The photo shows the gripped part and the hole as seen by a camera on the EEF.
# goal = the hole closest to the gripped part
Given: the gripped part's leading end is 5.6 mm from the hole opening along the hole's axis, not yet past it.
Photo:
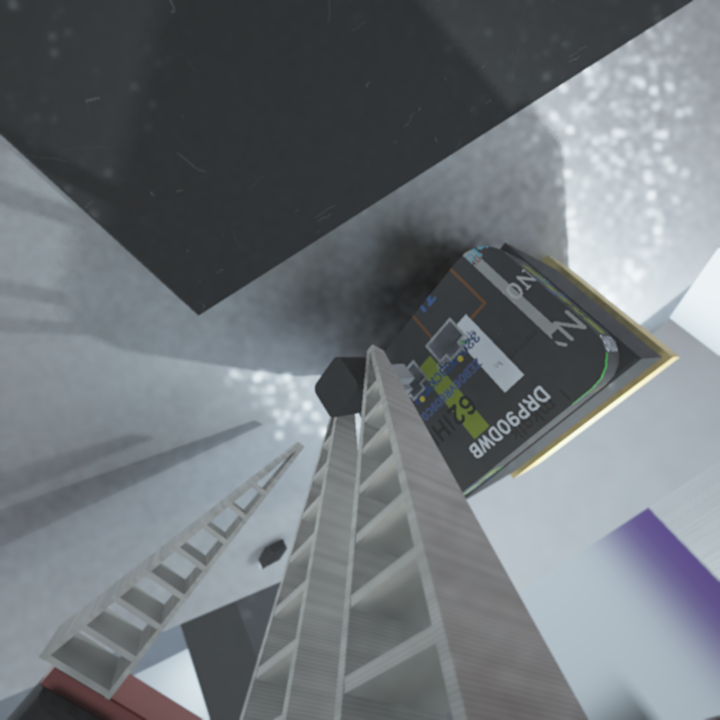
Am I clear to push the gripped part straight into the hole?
Yes. It's lined up and straight, so guide it straight in.
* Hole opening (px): [409, 381]
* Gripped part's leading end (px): [400, 381]
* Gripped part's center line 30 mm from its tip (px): [340, 386]
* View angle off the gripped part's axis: 37°
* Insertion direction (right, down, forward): [0.67, -0.01, 0.75]
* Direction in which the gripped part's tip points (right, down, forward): [0.67, -0.01, 0.74]
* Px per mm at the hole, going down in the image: 2.7
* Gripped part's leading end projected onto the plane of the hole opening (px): [409, 381]
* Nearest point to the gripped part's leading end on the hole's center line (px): [400, 382]
